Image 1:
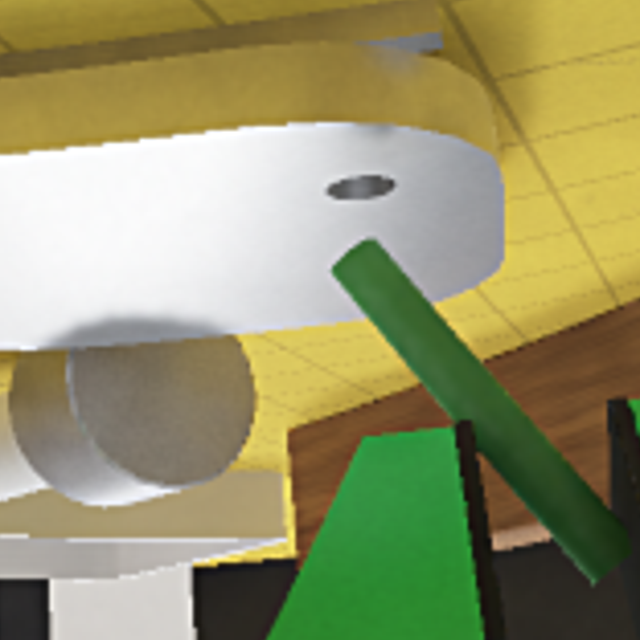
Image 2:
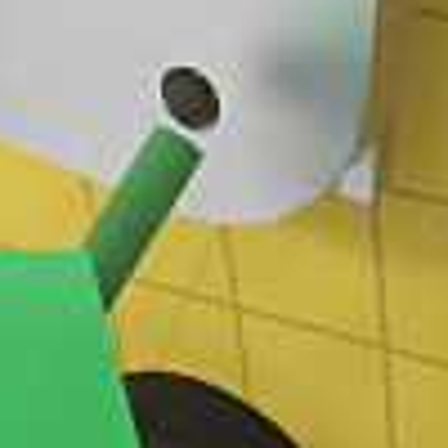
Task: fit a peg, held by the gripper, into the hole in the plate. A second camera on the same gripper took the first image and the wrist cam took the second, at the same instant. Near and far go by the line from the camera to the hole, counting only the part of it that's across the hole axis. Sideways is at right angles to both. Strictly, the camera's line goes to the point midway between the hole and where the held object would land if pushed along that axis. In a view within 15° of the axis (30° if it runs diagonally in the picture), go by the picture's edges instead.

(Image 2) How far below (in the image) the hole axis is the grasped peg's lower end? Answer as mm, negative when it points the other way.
2.2
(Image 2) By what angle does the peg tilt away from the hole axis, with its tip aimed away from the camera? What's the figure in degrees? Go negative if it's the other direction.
-24
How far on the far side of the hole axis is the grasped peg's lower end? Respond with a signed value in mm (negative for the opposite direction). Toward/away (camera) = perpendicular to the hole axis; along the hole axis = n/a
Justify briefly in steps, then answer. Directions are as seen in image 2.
Image 2: tip at [178, 143], hole at [190, 99]
Image 1: tip at [353, 256], hole at [360, 188]
Let g be the gap along the axis, d the offset away from image 2's camera, and s the offset downward in image 2
s ≈ 2.2 mm
In image 2 it looks 2.6 mm out along the axis: 0.71 g + 0.71 d - 0.01 s = 2.6
In image 1 it looks -1.1 mm across the axis (right is positive): 0.78 d + 0.63 s = -1.1
Solving: g = 6.9 mm, d = -3.2 mm
Answer: -3.2
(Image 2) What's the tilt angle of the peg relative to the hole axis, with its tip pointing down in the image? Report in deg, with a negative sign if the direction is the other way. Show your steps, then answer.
Tip at [178, 143]
10 mm back along its center line: [108, 254]
If it were straight, that would be at [95, 205]
The difference has a component of 49.8 px down in the image
At about 14.02 px/mm, that's 49.8 / 14.02 = 3.6 mm
Its rear end leans asin(3.6 / 10) = 21° that way, so its tip points up in the image
Answer: -21
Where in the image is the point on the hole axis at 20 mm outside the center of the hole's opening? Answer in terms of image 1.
[386, 427]
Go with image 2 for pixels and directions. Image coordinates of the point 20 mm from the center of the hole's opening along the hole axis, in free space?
[26, 216]
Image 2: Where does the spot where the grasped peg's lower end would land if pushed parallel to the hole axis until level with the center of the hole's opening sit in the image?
[230, 105]
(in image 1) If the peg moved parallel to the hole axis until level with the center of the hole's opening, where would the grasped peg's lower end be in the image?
[345, 174]
